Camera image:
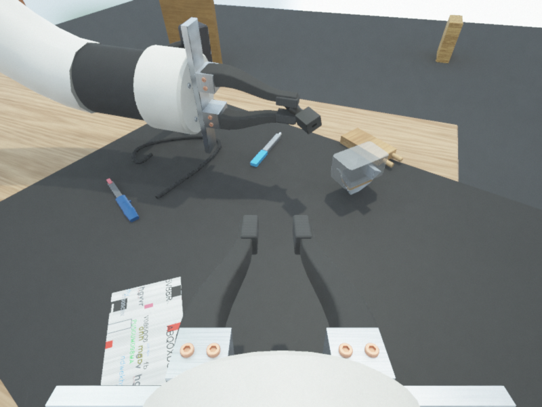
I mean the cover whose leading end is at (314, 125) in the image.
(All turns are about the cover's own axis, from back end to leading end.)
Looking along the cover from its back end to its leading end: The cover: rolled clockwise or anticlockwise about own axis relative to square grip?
Clockwise

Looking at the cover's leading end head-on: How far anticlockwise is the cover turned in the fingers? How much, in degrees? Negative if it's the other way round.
18

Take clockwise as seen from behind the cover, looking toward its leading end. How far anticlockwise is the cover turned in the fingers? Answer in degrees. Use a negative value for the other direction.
-18

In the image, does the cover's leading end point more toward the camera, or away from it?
Toward
